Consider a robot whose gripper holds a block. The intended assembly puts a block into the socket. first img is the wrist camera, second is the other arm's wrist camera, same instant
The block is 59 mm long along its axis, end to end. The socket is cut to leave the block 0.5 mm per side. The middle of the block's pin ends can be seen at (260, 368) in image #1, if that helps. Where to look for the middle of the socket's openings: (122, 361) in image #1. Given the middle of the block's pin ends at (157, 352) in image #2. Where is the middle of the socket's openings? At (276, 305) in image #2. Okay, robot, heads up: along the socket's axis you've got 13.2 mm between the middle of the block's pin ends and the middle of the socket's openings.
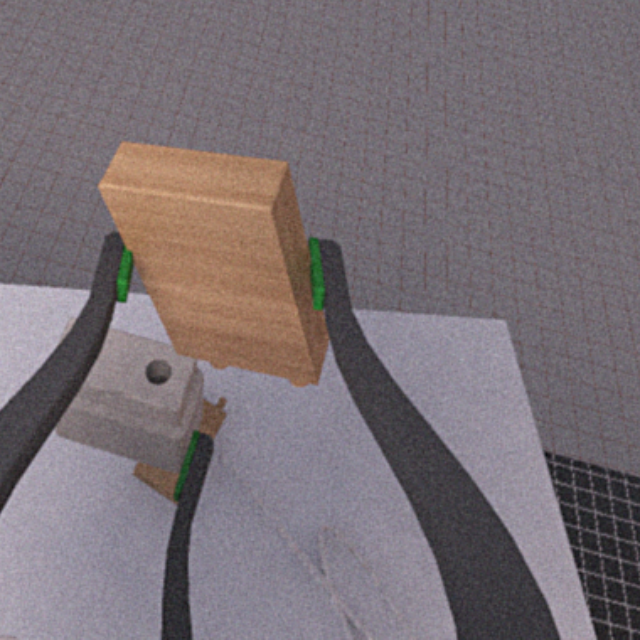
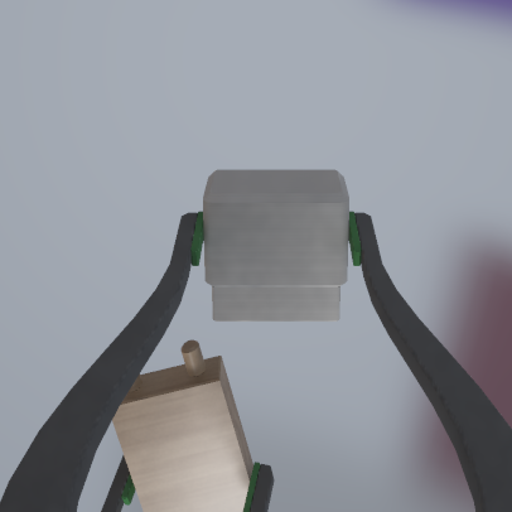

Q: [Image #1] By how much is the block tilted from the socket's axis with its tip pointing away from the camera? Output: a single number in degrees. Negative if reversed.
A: -4

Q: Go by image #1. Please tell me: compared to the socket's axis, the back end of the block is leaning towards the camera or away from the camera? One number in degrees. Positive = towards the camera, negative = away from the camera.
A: -4

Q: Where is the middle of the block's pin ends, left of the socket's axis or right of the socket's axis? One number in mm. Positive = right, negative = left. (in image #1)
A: 27.8

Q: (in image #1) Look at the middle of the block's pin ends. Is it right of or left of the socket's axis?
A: Right

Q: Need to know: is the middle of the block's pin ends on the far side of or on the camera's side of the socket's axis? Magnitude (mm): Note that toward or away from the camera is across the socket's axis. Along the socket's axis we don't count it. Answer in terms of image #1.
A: Camera's side, 8.7 mm

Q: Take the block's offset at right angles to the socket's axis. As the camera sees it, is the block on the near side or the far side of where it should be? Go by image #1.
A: the near side

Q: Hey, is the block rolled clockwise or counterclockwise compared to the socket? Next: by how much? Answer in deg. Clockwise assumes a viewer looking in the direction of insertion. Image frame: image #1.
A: Clockwise, 3°

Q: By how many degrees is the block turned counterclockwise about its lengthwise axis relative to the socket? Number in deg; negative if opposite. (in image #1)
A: -3

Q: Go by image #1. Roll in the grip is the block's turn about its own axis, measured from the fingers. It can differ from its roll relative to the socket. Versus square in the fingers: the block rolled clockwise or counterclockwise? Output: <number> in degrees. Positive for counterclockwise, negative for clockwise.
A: -17

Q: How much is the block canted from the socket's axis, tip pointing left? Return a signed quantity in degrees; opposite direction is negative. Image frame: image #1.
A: -13

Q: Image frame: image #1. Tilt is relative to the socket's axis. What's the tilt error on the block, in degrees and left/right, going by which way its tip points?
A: 13° right
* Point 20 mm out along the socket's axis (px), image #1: (116, 313)
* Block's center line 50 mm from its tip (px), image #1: (203, 209)
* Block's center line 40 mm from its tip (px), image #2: (199, 485)
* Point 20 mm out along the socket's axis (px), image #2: (276, 377)
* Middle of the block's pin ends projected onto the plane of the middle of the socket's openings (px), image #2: (154, 304)
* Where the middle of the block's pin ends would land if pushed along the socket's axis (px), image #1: (256, 398)

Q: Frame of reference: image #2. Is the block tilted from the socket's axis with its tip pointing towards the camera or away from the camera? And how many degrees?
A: Away, 2°

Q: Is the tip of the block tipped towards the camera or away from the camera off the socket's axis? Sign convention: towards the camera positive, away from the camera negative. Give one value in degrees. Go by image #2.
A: -2

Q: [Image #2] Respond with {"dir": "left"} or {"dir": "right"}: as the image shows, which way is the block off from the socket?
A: {"dir": "left"}

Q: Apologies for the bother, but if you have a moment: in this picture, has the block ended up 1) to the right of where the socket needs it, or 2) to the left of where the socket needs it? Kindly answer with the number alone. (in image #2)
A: 2
